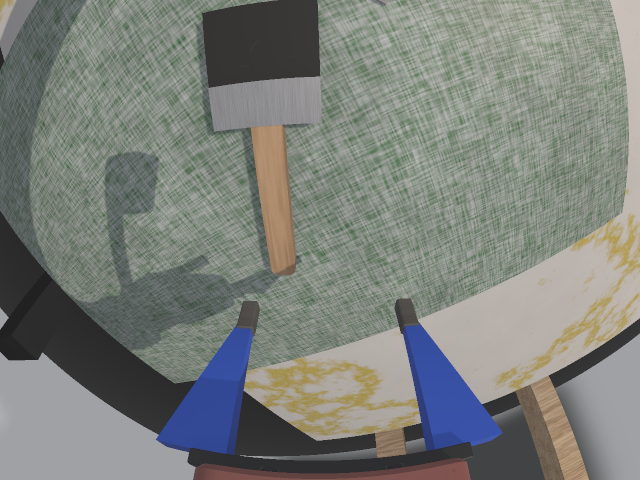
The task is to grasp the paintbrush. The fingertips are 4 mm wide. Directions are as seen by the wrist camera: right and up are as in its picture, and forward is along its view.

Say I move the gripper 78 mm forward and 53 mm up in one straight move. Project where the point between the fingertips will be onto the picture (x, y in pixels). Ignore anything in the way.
(324, 210)

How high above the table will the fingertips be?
-15 mm

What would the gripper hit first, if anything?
The paintbrush
